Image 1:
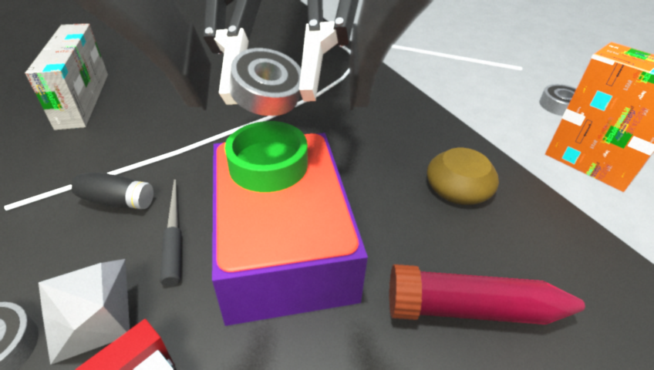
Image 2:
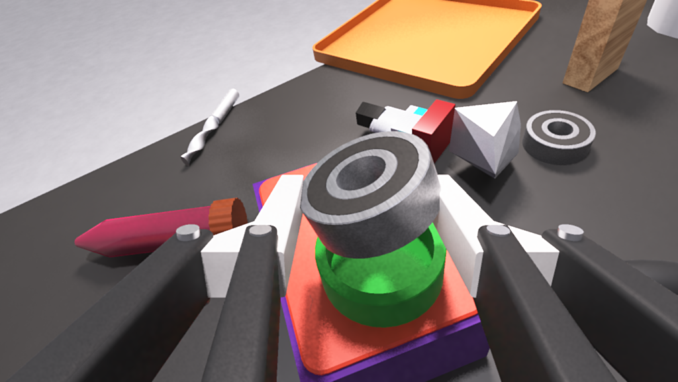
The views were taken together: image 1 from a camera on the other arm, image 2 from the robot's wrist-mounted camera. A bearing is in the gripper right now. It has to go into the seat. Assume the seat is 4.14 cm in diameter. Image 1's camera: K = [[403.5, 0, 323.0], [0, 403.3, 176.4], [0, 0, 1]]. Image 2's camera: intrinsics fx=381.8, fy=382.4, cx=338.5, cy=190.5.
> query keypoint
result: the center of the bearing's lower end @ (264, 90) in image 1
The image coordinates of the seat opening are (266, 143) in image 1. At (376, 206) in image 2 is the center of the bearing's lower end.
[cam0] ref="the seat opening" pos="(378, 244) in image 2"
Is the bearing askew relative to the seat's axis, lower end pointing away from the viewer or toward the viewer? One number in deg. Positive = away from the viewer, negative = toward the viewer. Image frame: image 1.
13
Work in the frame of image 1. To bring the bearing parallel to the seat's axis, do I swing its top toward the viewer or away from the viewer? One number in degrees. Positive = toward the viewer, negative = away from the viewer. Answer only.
-13
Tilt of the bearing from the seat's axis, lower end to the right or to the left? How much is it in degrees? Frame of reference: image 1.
Left, 12°
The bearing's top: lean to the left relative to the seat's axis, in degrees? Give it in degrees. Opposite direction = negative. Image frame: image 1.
-12
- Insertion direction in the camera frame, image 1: [-0.02, 0.75, 0.66]
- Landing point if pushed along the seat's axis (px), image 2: (382, 262)
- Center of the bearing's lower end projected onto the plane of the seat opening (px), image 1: (268, 135)
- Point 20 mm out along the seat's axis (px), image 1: (263, 115)
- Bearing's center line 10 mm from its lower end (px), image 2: (365, 182)
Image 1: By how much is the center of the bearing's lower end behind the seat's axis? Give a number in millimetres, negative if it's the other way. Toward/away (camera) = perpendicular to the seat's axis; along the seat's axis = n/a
8.3
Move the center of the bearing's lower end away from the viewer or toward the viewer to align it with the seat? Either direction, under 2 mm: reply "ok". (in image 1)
Toward
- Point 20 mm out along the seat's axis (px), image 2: (375, 210)
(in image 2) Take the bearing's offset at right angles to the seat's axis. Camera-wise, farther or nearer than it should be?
Nearer
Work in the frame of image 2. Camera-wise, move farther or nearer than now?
Farther
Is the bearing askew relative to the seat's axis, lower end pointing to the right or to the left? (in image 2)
Right
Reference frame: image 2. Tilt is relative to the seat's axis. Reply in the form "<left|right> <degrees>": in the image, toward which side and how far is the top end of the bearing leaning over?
left 15
